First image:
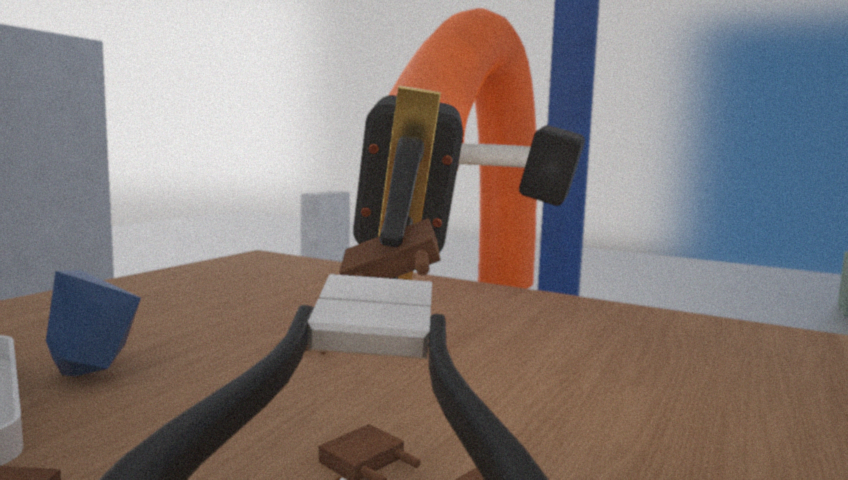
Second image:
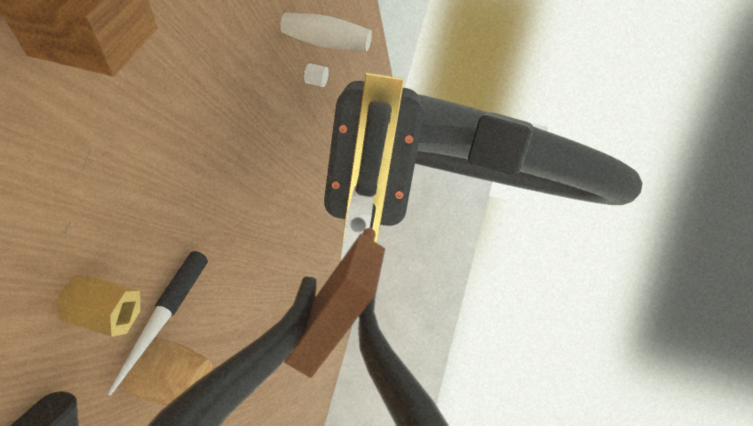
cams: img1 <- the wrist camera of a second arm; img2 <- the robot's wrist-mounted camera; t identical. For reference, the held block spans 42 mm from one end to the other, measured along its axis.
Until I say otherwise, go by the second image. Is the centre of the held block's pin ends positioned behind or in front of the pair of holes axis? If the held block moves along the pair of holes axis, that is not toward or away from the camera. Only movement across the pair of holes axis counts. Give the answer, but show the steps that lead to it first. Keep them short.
The second image: tip at (351, 258), pair of holes at (353, 254)
The first image: tip at (389, 282), pair of holes at (380, 290)
Let g be the gap along the axis, d the offset away from the second image's camera, and s the offset to the right in the second image
s ≈ -0.4 mm
In the second image it looks 1.2 mm out along the axis: 0.41 g + 0.91 d = 1.2
In the first image it looks 3.3 mm out along the axis: 0.43 g - 0.19 d + 0.88 s = 3.3
Solving: g = 7.6 mm, d = -2.1 mm
Answer: In front
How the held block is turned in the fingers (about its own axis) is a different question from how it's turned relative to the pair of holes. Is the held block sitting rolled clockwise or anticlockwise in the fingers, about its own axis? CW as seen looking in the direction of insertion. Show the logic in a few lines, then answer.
Across its tip, its midline runs from (346, 254) to (356, 261)
Square in the fingers, that would run from (345, 257) to (357, 258)
So it's rolled about 29° clockwise
Answer: Clockwise
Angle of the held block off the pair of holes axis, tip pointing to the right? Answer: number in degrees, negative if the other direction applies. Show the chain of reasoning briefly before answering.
Tip at (351, 258)
30 mm back along its center line: (336, 305)
If it were straight, that would be at (343, 300)
The difference has a component of 6.2 px to the left
At about 3.45 px/mm, that's 6.2 / 3.45 = 1.8 mm
Its rear end leans asin(1.8 / 30) = 3° that way, so its tip points to the right
Answer: 3
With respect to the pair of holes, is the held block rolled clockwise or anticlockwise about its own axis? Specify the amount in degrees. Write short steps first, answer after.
Across its tip, its midline runs from (346, 254) to (356, 261)
Matched to the pair of holes, that would run from (345, 257) to (357, 259)
So it's rolled about 24° clockwise
Answer: Clockwise, 24°
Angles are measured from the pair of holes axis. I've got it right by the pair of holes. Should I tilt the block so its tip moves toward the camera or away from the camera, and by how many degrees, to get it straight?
Tip away from the camera, 4°
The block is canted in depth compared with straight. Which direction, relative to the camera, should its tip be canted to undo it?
Away from the camera
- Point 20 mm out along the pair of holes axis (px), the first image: (386, 266)
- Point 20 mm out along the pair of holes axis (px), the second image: (348, 280)
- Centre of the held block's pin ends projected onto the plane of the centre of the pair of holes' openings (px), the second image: (353, 249)
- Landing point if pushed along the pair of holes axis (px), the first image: (387, 292)
